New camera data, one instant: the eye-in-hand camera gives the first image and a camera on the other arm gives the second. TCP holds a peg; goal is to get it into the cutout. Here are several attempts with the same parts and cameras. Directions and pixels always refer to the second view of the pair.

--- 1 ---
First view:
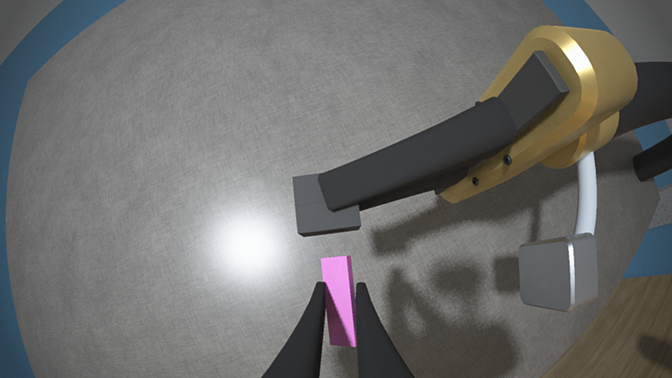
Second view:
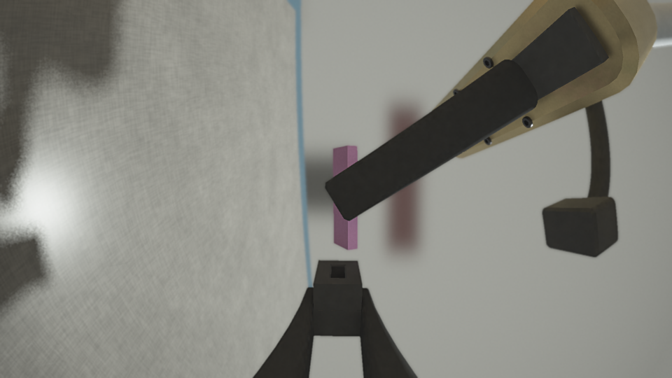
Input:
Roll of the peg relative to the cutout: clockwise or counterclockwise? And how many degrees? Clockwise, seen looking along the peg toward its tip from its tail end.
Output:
counterclockwise, 28°

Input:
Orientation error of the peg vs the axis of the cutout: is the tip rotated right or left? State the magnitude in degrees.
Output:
right, 1°

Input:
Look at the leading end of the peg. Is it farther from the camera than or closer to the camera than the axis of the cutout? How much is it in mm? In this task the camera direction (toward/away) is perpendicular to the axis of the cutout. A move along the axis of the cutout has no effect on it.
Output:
closer, 1 mm

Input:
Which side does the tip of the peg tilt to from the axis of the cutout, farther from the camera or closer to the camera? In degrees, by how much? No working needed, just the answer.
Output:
closer, 2°
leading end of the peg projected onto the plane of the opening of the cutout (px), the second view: (344, 271)
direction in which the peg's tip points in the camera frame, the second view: [0.01, 1.00, 0.05]
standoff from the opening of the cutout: 11 mm

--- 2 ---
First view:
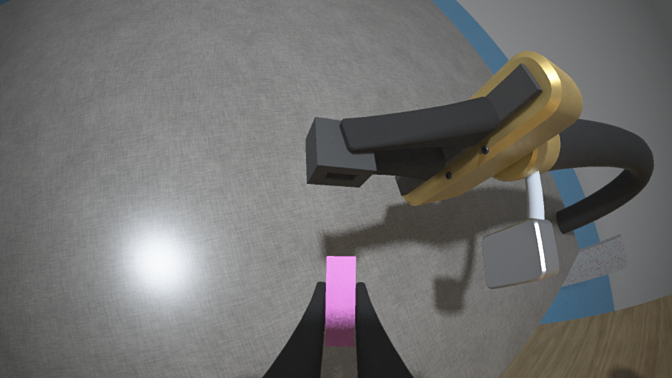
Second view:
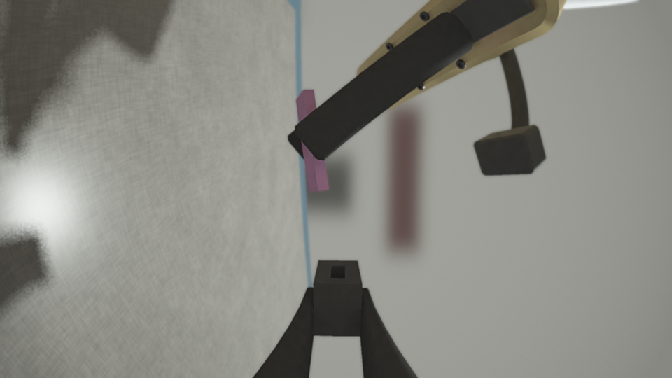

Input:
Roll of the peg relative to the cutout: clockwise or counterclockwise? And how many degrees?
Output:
counterclockwise, 24°

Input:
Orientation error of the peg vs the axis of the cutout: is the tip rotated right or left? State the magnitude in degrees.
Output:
right, 9°

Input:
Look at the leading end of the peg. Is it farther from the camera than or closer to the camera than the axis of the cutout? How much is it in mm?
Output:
0 mm

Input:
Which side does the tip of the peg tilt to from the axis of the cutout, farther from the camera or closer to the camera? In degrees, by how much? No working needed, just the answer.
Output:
closer, 3°
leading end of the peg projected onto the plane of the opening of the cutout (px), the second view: (318, 270)
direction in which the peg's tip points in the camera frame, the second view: [0.15, 0.99, 0.04]
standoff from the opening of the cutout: 33 mm

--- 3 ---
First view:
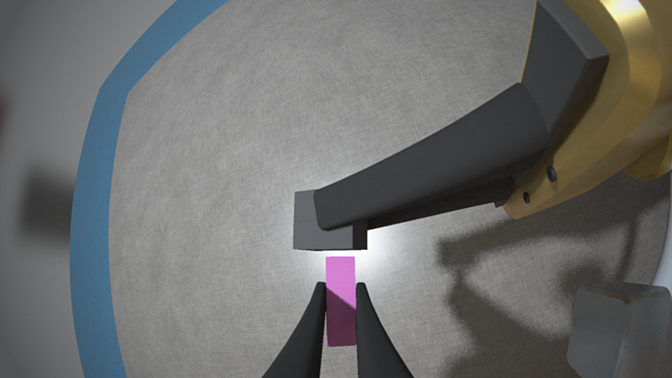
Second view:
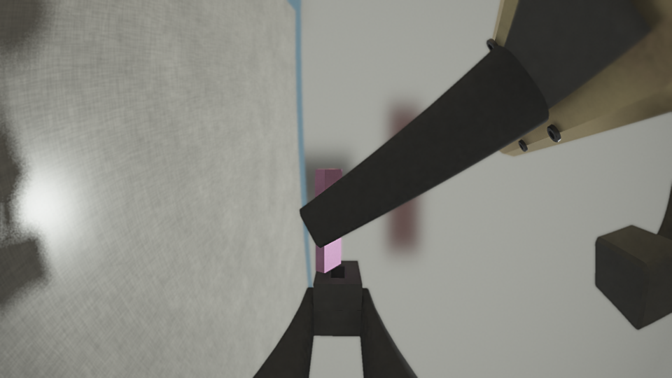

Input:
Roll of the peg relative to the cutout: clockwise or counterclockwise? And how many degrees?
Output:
clockwise, 31°

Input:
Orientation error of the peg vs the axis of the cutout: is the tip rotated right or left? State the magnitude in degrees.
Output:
0°

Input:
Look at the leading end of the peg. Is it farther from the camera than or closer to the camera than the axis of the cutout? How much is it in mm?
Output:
closer, 2 mm

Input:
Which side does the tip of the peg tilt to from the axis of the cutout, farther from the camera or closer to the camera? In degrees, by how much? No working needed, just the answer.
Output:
farther, 1°
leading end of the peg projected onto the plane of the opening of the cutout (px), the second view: (328, 272)
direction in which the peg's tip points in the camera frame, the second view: [-0.01, 0.99, 0.10]
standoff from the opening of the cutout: 3 mm

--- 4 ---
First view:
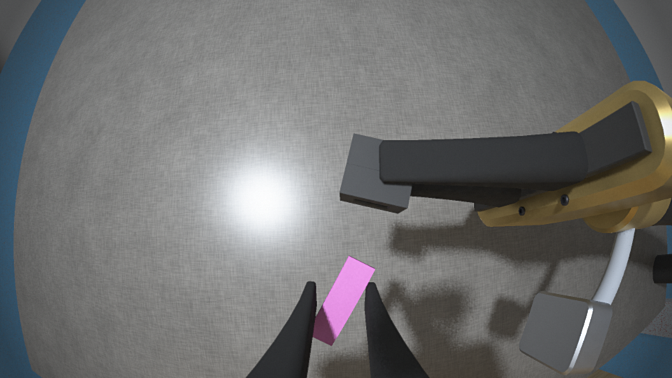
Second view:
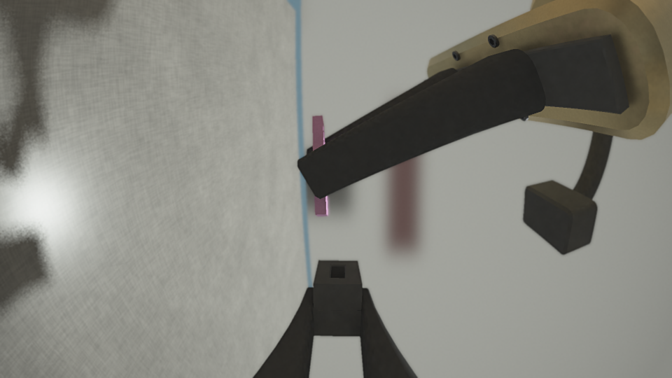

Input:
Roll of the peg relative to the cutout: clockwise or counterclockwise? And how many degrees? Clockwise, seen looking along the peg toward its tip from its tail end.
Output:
0°

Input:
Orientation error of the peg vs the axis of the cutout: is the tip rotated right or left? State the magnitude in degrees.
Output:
right, 3°

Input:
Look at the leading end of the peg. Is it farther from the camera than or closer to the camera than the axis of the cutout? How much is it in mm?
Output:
closer, 2 mm

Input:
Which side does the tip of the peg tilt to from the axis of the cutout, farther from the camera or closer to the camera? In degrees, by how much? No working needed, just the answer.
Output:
closer, 14°
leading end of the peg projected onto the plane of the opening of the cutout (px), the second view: (321, 272)
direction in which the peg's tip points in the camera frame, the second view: [0.05, 0.99, -0.16]
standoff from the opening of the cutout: 23 mm

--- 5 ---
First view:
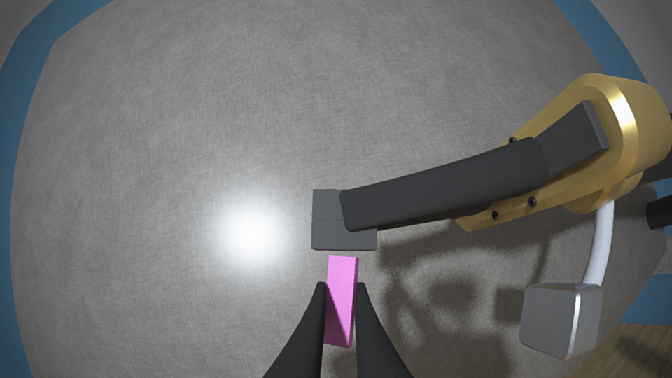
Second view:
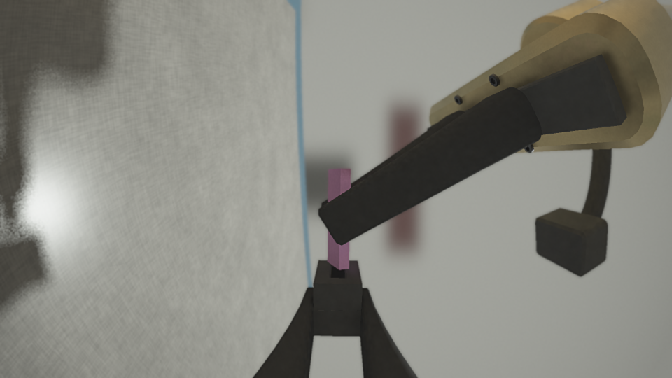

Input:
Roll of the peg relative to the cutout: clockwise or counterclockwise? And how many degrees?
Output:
counterclockwise, 25°

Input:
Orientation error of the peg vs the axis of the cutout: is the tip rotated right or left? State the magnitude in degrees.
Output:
0°

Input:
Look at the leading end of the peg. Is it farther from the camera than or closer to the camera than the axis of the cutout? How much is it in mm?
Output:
0 mm

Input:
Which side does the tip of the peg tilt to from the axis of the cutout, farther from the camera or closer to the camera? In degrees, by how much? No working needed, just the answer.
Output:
closer, 3°
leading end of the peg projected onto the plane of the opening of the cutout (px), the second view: (337, 270)
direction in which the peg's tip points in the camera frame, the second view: [-0.01, 1.00, 0.03]
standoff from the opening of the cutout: 3 mm
